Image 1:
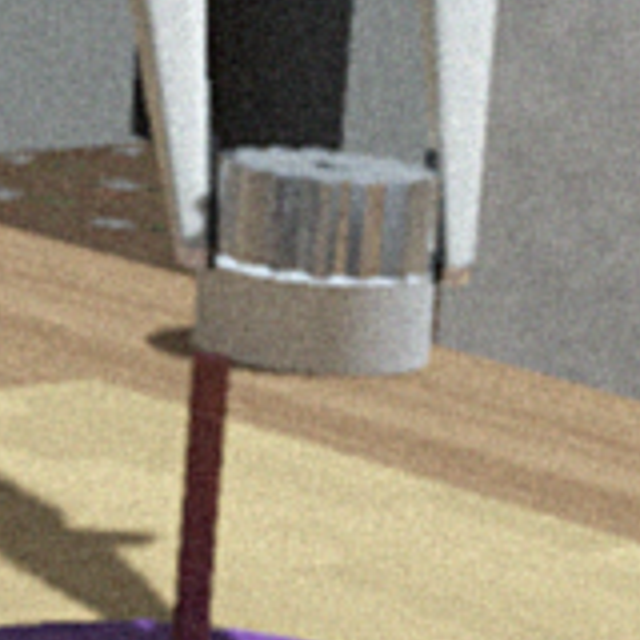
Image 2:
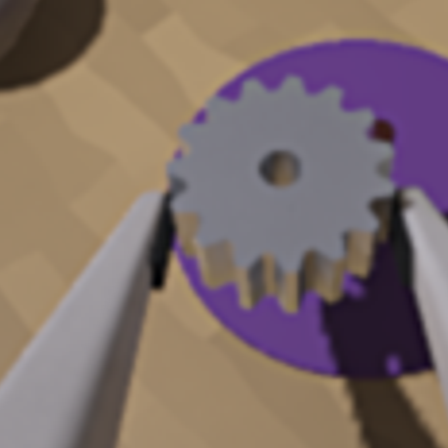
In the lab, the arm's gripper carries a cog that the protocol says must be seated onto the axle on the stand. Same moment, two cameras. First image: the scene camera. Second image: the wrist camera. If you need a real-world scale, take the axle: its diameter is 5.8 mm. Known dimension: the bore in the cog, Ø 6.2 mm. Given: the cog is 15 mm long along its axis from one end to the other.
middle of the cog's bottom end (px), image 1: x=322, y=261
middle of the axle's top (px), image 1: x=211, y=355
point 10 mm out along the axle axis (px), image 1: x=216, y=288
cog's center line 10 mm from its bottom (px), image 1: x=328, y=195
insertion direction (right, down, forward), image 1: [-0.07, 0.99, 0.09]
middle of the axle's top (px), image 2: x=379, y=131
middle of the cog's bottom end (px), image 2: x=282, y=216
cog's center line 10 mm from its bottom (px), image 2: x=281, y=184
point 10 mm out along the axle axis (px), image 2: x=383, y=99
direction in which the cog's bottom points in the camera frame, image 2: [0.00, 0.66, 0.75]
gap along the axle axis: 11 mm
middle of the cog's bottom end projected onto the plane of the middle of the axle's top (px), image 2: x=283, y=247
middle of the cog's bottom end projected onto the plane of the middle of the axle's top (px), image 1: x=317, y=332
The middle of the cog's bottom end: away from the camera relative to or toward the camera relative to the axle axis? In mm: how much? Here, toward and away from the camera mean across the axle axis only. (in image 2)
toward, 24 mm
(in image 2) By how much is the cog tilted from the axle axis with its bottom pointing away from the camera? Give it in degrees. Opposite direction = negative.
1
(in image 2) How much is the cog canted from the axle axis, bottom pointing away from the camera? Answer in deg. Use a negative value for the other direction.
1
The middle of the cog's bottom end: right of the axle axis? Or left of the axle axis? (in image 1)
right
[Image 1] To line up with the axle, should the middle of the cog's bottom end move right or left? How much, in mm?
left, 15 mm
